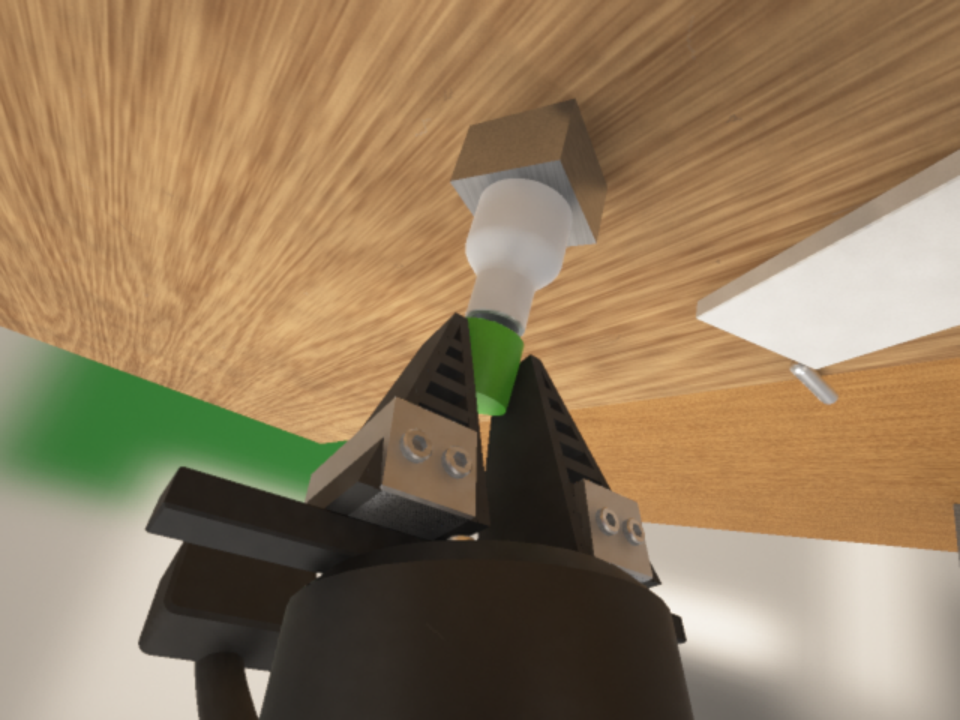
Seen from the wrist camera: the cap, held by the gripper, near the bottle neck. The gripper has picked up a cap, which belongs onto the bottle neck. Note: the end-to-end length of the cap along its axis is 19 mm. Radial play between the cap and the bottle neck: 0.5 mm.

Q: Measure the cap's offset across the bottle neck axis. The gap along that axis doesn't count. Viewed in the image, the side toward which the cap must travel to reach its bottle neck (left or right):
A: Right
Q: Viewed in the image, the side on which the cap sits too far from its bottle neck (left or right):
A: Left
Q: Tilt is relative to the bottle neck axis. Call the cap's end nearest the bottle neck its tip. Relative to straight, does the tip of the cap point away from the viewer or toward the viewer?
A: toward
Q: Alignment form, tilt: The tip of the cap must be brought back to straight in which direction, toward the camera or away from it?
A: The tip must be brought back 2° away from the camera.
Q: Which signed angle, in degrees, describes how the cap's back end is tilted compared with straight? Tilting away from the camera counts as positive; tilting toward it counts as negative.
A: +2°
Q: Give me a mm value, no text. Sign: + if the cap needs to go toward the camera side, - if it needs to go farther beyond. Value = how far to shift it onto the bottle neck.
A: -2.8
